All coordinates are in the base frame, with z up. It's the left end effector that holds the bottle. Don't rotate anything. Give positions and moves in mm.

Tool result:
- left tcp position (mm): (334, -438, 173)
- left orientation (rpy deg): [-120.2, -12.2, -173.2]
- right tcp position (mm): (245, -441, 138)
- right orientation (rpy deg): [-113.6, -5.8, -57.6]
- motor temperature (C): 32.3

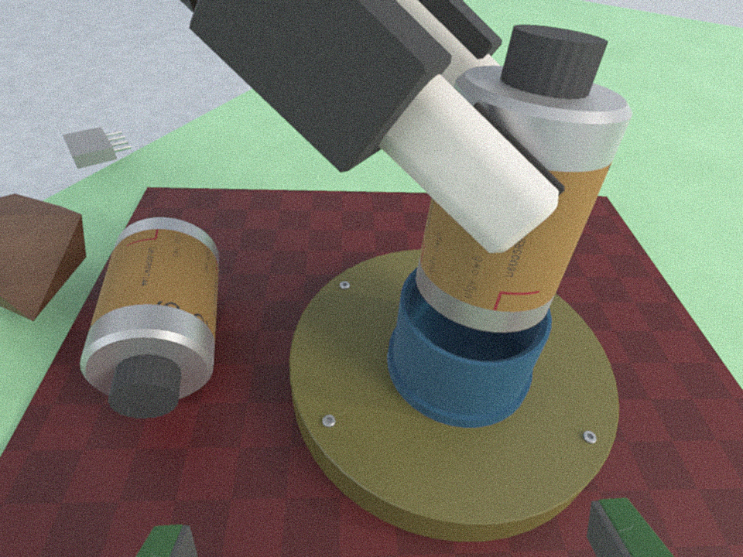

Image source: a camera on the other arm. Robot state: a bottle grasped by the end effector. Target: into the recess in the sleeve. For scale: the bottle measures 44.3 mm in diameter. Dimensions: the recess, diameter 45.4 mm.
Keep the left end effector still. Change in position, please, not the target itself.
(0, 0, 0)
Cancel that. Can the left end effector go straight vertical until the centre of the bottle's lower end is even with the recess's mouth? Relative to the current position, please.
(0, 0, -6)
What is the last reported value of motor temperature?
32.3 C
